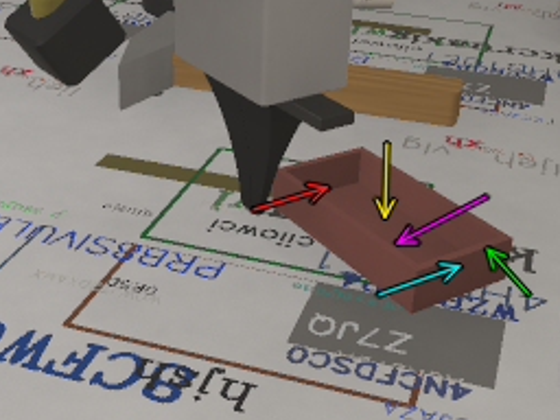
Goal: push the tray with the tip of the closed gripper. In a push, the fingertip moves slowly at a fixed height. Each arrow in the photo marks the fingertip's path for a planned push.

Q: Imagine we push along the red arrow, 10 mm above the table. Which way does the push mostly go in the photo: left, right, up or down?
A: right

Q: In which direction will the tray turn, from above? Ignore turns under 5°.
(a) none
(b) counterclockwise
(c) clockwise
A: c
